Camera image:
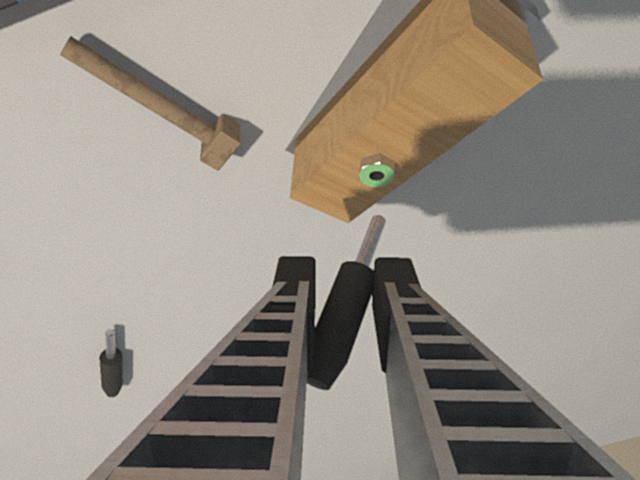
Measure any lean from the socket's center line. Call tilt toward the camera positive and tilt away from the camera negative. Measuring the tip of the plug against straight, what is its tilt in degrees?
-3°
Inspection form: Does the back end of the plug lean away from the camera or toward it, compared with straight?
The back end leans 3° toward the camera.
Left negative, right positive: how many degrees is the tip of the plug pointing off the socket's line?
18°
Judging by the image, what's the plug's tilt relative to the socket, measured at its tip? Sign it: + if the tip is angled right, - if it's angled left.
18°
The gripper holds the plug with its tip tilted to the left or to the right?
The tip is tilted to the right.
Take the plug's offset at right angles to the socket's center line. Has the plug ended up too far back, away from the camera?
Yes
